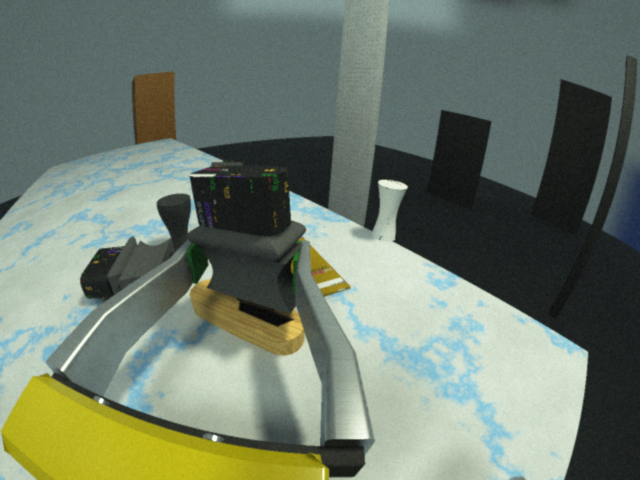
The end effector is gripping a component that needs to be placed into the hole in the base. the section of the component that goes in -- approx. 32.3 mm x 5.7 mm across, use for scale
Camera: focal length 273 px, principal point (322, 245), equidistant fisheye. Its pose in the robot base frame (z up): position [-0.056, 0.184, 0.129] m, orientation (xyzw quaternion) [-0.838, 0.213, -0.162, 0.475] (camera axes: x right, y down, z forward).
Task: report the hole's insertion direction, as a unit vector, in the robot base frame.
[0.00, 0.00, -1.00]
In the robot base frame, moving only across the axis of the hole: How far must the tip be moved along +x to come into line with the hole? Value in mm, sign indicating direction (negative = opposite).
+1
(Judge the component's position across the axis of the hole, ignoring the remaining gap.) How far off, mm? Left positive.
2 mm
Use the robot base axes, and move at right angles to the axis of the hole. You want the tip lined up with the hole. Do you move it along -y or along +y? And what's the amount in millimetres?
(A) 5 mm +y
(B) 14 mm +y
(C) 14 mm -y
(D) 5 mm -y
D
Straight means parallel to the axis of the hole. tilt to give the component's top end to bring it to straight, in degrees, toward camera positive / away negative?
+3°
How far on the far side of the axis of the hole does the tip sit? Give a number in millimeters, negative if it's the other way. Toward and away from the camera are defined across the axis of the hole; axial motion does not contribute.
+4
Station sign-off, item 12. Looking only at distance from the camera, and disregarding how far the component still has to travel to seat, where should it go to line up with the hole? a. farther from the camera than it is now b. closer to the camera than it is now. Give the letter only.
b
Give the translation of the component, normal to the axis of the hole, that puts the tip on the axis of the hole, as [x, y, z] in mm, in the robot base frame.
[1.1, -4.7, 0.0]
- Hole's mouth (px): (261, 313)
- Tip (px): (256, 303)
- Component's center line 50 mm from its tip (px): (242, 226)
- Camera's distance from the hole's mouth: 16.6 cm
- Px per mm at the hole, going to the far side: 1.2
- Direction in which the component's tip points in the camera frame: [0.02, 0.88, 0.47]
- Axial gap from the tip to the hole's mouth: 4 mm
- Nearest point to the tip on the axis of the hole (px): (261, 307)
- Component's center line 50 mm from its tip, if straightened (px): (250, 228)
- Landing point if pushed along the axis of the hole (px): (257, 308)
